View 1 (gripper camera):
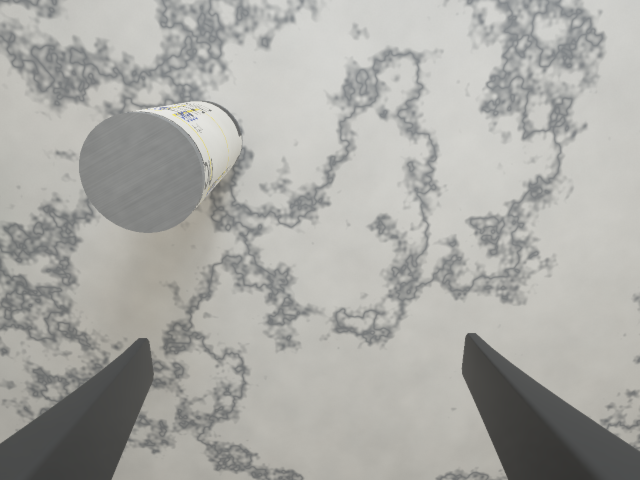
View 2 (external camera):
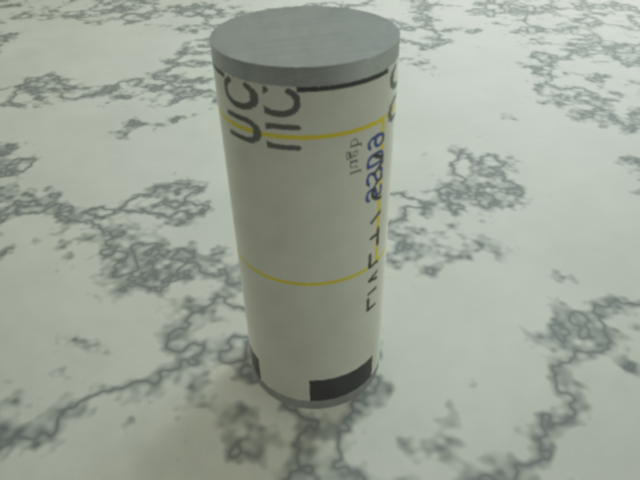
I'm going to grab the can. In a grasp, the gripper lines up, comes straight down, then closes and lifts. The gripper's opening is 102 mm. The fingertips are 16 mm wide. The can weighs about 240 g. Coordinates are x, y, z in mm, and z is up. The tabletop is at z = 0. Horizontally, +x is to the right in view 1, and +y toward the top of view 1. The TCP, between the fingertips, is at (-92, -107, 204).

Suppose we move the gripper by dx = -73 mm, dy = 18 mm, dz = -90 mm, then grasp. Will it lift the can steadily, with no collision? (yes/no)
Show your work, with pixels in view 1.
Open fingertips: (56, 224) and (263, 222)
Their height above the table: 114 mm
Way in: clear.
The fingers overlap it by 20 mm from their tips.
They meet a corner or a slope.
That's too steep for friction to hold.
Answer: no

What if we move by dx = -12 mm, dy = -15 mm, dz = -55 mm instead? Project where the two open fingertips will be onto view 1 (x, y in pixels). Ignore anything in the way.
(166, 316) and (393, 313)

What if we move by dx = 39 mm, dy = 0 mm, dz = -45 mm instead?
(279, 294) and (519, 291)
